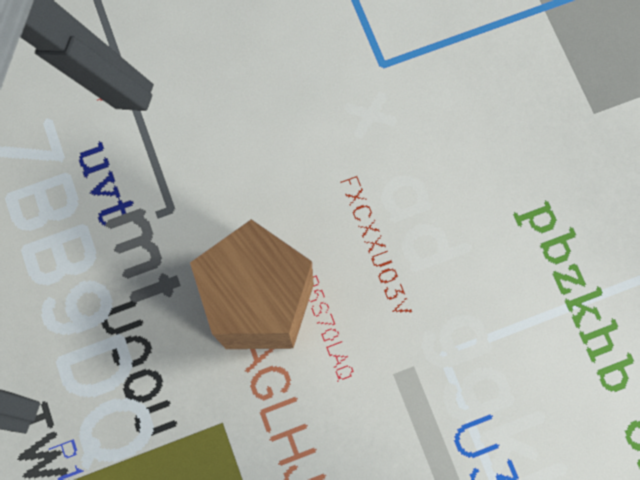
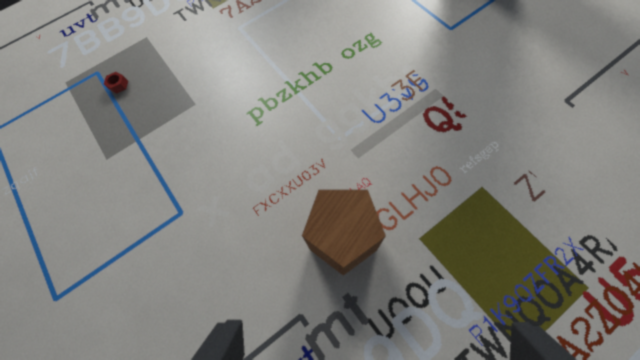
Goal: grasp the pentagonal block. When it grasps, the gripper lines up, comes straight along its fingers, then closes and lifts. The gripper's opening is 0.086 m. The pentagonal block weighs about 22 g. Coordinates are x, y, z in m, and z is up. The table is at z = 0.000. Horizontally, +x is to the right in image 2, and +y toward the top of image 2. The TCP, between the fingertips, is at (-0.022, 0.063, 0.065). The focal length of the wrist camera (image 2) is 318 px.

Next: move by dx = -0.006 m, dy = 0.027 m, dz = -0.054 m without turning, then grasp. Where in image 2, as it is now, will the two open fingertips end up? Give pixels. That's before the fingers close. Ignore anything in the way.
(266, 271) and (433, 271)

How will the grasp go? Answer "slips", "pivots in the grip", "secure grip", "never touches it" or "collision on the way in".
slips

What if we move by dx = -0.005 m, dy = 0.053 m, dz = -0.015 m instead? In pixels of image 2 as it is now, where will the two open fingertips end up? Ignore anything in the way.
(252, 200) and (451, 197)

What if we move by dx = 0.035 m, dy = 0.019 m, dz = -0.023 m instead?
(347, 281) and (561, 282)
